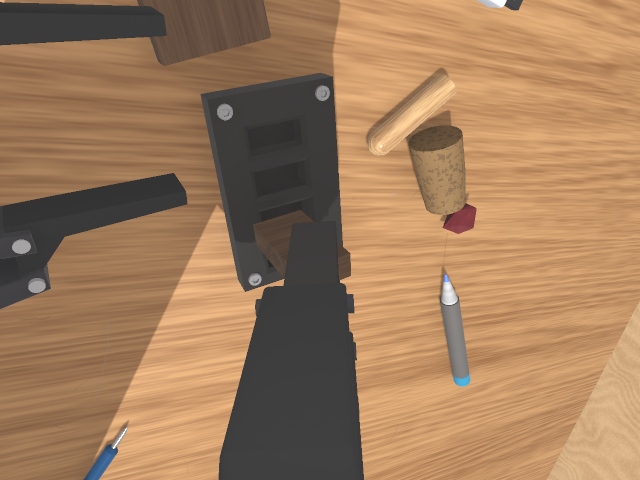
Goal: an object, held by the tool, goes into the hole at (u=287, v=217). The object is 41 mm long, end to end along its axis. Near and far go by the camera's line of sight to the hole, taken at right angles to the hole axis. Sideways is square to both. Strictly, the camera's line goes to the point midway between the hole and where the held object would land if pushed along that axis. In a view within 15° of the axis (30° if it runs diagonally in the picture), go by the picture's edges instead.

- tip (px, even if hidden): [278, 226]
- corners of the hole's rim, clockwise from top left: [261, 213], [309, 200], [311, 222], [264, 235]
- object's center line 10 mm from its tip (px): [288, 237]
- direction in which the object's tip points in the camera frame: [-0.47, -0.43, 0.77]
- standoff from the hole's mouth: 8.6 mm
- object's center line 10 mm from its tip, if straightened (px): [286, 237]
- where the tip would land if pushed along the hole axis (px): [271, 218]
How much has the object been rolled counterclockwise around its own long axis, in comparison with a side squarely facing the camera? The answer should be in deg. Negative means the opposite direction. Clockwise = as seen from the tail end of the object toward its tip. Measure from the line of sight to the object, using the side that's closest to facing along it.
-32
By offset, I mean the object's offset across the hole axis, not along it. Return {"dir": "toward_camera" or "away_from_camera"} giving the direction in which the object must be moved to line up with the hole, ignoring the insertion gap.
{"dir": "away_from_camera"}
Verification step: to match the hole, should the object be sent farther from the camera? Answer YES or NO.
YES
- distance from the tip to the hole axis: 7.7 mm
